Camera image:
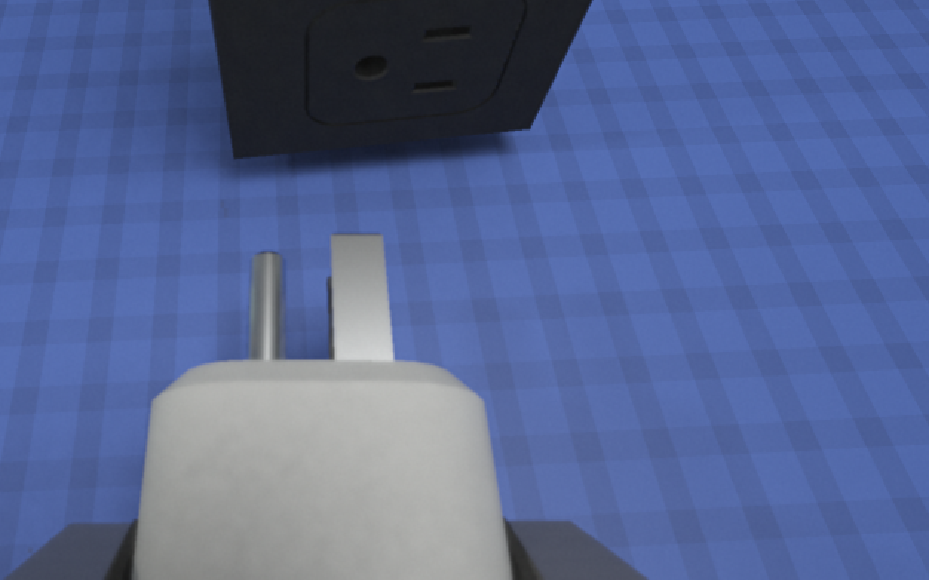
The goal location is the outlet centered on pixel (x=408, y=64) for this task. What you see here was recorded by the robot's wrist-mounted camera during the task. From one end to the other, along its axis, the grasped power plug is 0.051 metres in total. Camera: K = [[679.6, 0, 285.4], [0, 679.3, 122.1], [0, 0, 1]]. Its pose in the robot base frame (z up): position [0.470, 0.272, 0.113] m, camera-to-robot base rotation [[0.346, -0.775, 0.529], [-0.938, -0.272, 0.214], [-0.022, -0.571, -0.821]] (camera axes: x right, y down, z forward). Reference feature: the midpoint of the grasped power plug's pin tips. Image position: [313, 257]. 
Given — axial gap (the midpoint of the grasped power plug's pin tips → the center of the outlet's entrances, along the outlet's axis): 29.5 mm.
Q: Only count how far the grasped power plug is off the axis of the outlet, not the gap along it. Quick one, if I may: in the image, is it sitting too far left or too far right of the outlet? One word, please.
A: left
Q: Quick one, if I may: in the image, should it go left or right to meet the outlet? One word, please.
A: right
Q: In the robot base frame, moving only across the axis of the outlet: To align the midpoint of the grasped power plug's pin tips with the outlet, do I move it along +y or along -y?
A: -y
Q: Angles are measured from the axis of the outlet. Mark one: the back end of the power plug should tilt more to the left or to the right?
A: right
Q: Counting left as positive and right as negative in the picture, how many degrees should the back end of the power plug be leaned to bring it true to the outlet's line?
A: -6°
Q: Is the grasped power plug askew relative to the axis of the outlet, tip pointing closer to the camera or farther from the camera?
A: farther
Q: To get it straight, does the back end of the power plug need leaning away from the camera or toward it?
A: Away from the camera
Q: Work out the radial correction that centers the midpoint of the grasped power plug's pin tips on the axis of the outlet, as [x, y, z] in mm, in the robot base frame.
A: [8.3, -16.8, 1.2]
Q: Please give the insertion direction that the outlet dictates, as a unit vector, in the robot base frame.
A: [0.90, 0.44, 0.00]
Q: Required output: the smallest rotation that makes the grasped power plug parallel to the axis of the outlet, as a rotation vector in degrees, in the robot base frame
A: [1, -1, 6]
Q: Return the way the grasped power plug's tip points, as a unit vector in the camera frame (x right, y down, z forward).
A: [0.01, -0.81, 0.59]
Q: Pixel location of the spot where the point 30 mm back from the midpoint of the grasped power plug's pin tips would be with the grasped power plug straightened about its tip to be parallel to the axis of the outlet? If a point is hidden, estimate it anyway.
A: [349, 521]
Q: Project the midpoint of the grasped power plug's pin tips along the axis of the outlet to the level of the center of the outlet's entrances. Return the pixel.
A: [289, 81]
